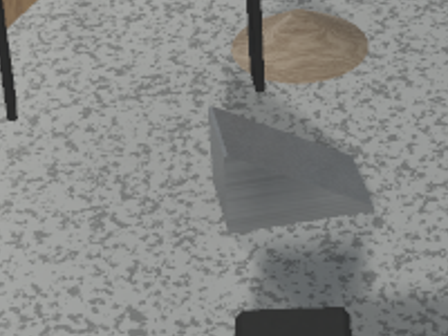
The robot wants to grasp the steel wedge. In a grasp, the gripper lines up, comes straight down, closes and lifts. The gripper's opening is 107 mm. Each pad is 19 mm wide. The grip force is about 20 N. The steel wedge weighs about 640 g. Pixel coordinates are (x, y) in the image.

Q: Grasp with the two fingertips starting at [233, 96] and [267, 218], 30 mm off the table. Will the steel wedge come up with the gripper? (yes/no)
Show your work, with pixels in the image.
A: Way in: clear.
The fingers overlap it by 14 mm from their tips.
Width at the pads: 44 mm
Once gripped, the pads press on it head-on.
Weight: about 640 g
Center of mass: [270, 173], 10 mm horizontally from the middle of where it's gripped
The pads can hold that.
Answer: yes
